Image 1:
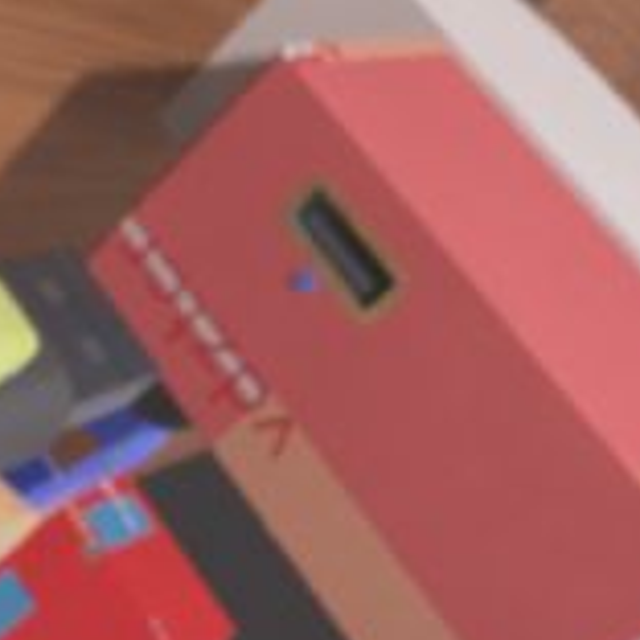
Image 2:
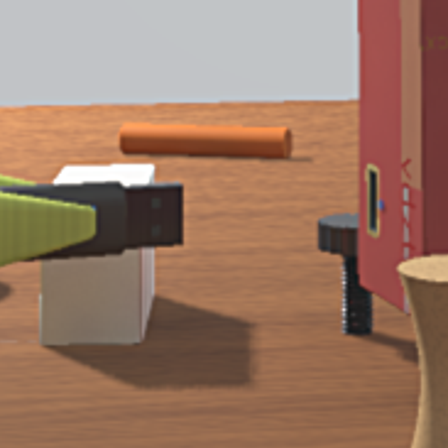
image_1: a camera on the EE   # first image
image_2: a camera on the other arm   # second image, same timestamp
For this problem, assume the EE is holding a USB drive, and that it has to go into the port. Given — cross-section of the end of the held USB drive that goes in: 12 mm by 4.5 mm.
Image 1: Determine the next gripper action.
It's lined up and straight, so guide it straight in.
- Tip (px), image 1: [100, 323]
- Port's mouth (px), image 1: [341, 248]
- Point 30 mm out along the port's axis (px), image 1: [178, 301]
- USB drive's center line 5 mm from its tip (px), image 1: [59, 336]
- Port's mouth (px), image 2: [372, 200]
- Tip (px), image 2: [181, 213]
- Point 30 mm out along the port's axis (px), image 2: [233, 209]
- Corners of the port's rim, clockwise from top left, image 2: [368, 168], [376, 171], [377, 233], [368, 229]
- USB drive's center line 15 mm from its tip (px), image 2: [106, 218]
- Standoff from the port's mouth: 40.7 mm
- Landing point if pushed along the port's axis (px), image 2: [372, 201]
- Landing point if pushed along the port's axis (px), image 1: [341, 246]
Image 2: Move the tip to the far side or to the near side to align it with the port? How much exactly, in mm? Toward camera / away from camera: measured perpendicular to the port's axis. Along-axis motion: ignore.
Near side, 0.2 mm
